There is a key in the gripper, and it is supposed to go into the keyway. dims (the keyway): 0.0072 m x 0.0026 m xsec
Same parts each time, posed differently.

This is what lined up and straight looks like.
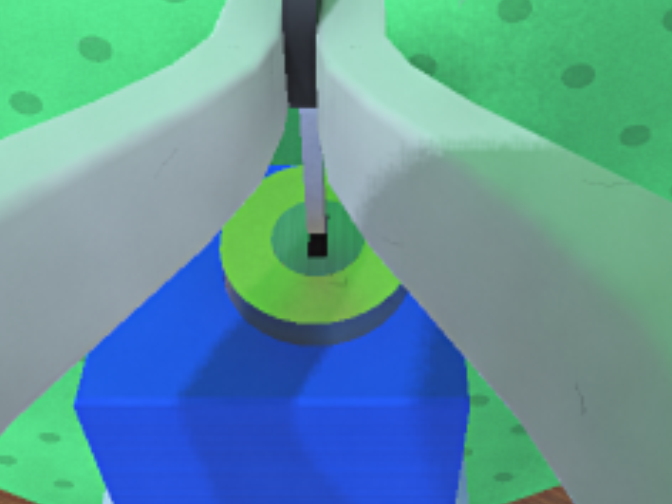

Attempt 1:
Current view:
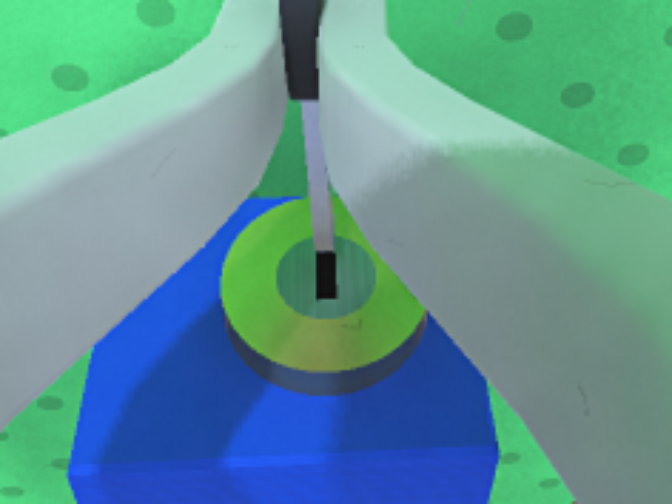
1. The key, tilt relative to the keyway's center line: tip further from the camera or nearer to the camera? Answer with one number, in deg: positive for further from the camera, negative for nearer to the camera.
-5.8
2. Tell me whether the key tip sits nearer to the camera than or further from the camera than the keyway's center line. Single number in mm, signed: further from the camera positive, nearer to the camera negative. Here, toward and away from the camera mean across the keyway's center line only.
4.3
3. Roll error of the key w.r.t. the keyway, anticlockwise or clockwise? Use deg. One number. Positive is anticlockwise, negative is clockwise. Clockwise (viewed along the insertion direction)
-3.5
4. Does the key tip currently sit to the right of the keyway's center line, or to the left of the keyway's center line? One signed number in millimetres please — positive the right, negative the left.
0.0
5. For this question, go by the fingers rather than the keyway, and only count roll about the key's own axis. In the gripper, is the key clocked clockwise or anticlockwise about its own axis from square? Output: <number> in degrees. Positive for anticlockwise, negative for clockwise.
0.0
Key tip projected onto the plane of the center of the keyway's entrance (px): [326, 248]

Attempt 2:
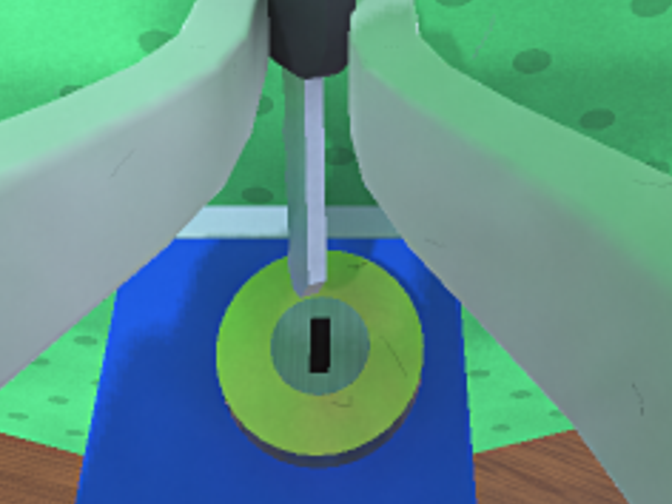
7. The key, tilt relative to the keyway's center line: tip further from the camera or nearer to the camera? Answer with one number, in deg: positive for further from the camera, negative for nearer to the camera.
-33.5
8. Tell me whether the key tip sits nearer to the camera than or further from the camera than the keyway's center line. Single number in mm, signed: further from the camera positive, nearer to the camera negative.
1.8
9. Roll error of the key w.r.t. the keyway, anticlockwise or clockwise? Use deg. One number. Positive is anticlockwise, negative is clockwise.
28.3
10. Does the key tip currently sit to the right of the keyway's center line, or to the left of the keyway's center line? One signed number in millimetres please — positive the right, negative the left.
-1.2
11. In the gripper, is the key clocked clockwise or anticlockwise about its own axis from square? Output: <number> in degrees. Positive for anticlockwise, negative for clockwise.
28.2
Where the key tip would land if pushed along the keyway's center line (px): [309, 331]

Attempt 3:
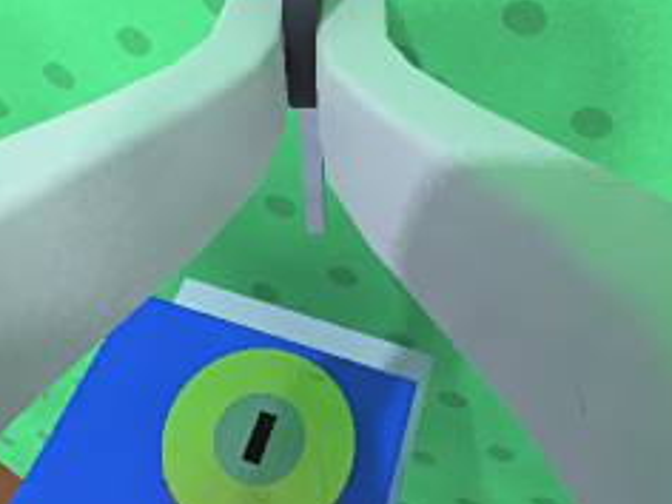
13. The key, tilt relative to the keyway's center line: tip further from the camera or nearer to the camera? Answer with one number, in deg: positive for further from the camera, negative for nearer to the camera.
-1.3
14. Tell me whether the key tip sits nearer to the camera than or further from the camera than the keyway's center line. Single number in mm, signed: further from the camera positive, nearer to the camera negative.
16.8
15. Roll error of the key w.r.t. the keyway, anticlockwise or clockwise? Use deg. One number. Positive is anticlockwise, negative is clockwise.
16.1
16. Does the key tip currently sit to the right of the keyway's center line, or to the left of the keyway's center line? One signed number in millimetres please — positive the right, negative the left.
5.7
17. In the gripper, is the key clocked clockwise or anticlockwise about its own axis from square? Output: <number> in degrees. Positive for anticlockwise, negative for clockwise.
0.0
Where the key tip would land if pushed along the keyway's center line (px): [306, 330]
